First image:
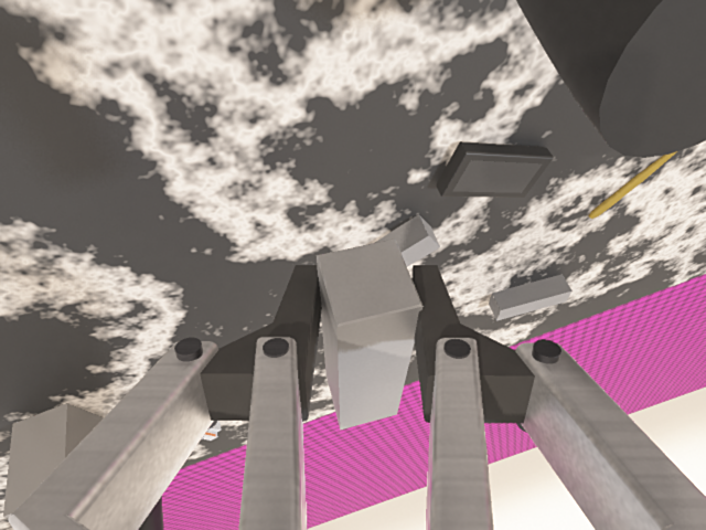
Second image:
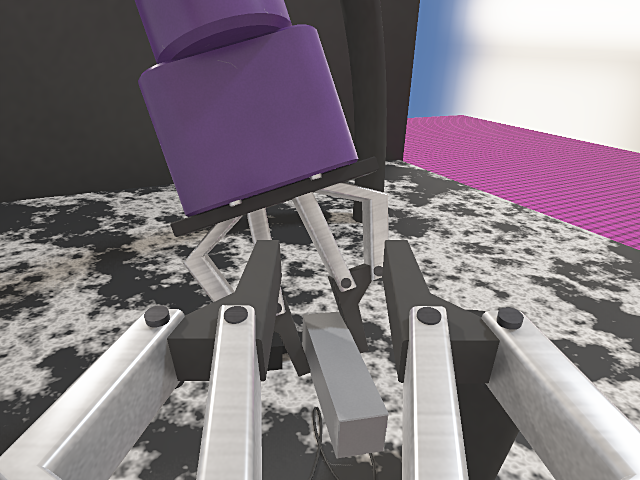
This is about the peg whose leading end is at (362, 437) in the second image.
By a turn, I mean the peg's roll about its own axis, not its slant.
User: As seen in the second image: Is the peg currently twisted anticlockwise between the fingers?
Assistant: No
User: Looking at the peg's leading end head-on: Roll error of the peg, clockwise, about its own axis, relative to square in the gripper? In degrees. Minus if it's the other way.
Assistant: 16
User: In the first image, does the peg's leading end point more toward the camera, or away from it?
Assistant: Away
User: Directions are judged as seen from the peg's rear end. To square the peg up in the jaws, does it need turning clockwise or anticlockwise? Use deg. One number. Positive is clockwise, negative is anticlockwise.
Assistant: 16
